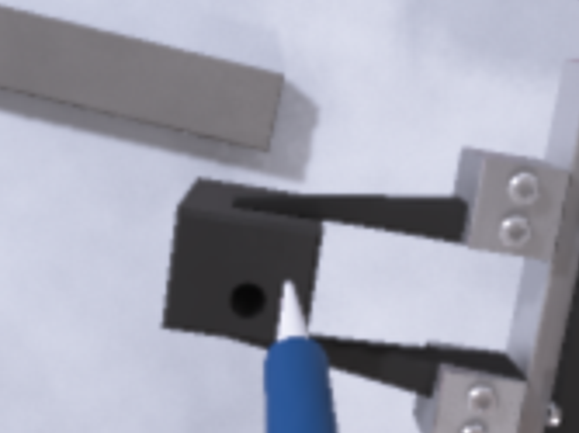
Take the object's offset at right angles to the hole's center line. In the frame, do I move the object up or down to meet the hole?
down

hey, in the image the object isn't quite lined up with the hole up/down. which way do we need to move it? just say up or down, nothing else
down

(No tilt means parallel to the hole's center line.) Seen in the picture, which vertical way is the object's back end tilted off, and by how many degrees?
Down, 8°

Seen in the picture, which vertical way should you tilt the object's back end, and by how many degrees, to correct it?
Up, 8°

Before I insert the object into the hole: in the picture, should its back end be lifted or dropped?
Lifted

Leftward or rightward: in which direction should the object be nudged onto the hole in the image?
Leftward

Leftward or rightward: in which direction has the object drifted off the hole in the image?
Rightward

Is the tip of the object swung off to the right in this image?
No.

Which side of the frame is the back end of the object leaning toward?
Right

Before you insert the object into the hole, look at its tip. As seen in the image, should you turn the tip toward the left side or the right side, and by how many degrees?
The right side, 2 degrees
